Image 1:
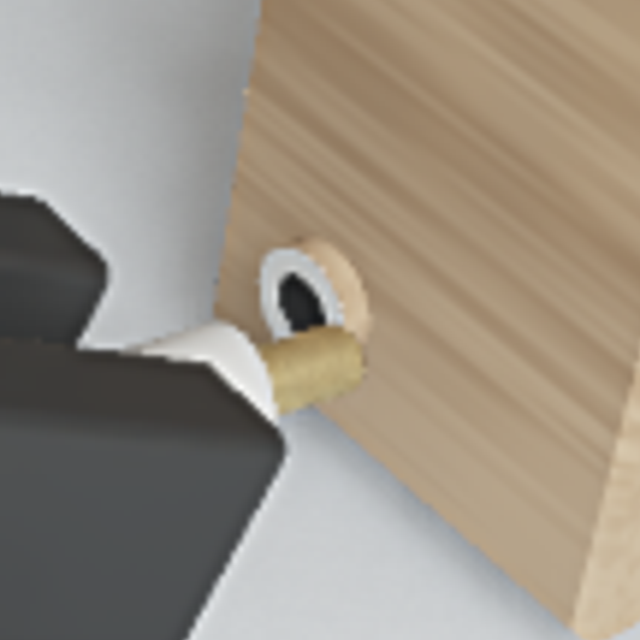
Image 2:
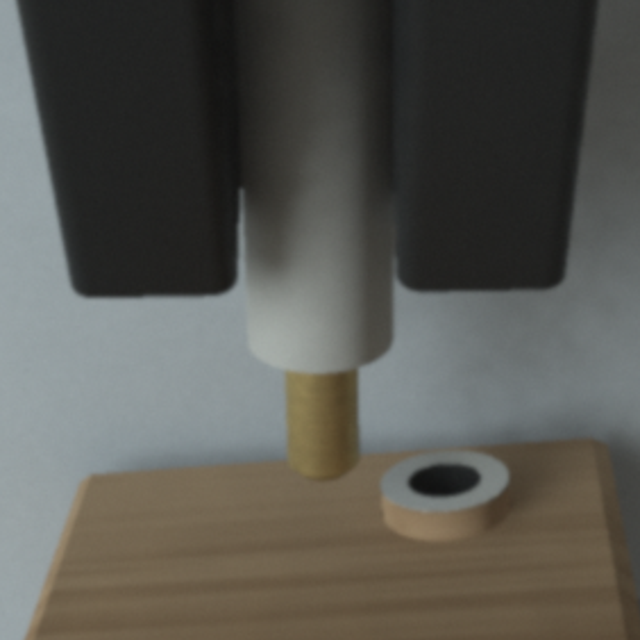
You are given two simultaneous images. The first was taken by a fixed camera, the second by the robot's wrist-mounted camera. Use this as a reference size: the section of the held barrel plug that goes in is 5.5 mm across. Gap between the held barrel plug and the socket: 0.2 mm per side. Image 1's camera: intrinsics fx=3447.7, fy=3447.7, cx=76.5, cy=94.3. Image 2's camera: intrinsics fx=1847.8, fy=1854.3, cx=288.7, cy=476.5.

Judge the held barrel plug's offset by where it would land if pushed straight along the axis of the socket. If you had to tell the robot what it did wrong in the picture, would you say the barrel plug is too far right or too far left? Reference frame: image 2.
I'd say it's too far left.
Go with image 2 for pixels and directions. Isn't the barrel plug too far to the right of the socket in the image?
No
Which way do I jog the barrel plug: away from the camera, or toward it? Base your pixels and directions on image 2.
away
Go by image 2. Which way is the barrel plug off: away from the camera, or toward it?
toward
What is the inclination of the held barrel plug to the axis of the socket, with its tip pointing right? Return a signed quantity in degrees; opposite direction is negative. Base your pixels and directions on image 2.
-5
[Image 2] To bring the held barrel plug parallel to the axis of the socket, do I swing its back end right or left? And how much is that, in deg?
left, 5°
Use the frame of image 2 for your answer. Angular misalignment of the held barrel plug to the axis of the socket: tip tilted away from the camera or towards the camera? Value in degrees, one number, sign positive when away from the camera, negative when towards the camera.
4
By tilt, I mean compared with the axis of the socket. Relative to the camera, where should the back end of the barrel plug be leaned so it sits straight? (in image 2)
Away from the camera
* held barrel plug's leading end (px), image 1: (349, 355)
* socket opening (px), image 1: (301, 308)
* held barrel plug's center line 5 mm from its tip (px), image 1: (296, 371)
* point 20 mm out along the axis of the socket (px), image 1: (101, 396)
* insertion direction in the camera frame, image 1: [0.79, -0.30, 0.54]
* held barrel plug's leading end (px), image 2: (323, 468)
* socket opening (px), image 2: (444, 480)
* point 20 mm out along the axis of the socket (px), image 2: (423, 240)
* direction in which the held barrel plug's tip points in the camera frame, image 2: [0.03, 0.86, 0.51]
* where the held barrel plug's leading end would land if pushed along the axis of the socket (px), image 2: (328, 508)
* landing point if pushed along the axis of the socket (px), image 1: (383, 339)
